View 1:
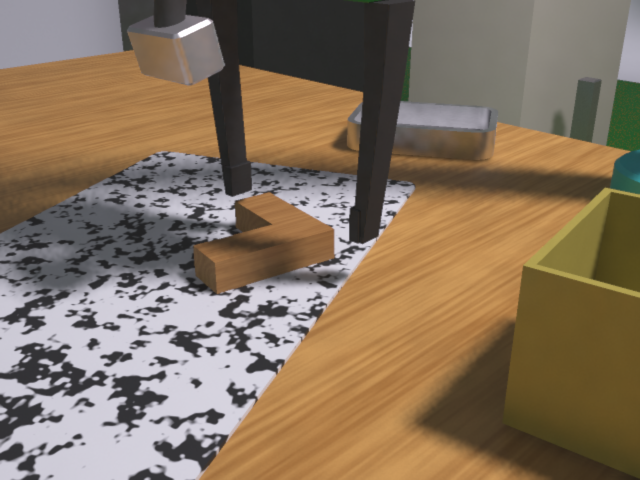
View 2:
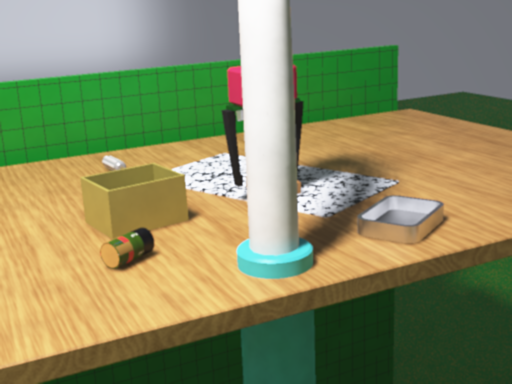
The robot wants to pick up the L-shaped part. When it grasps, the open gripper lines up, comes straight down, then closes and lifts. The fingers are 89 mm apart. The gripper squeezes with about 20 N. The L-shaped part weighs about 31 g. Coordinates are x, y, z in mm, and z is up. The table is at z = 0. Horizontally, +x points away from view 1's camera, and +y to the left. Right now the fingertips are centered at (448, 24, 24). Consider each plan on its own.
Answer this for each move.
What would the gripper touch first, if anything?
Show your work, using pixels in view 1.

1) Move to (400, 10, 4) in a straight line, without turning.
Path of the gripper's tip: (296, 213) to (320, 287)
Height above the table: 24 mm to 4 mm
After 18 mm, a finger hits the L-shaped part at (253, 212).
Answer: The L-shaped part

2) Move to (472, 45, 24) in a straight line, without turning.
Path of the gripper's tip: (296, 213) to (260, 197)
Height above the table: 24 mm to 24 mm
Nothing is in the way.
Answer: Nothing
